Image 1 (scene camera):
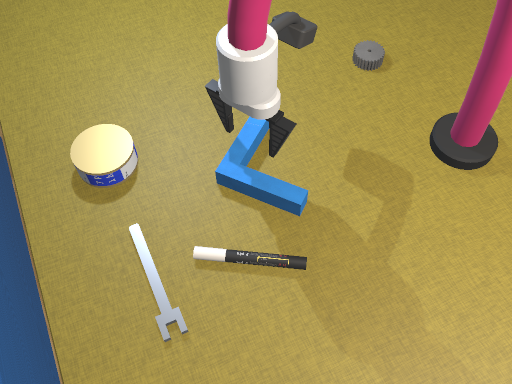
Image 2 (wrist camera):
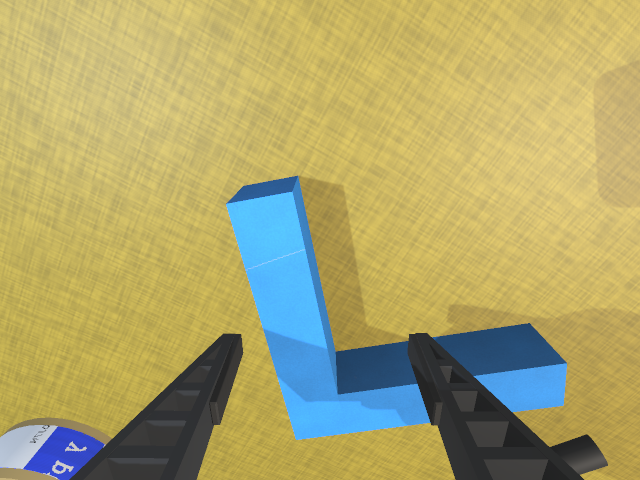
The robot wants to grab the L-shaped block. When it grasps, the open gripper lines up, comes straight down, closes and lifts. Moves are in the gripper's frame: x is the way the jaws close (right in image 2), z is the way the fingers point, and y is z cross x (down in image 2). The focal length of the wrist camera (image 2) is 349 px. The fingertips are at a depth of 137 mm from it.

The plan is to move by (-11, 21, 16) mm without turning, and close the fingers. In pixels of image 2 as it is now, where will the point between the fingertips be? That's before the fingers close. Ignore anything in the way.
(301, 357)

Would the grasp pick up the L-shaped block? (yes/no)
yes
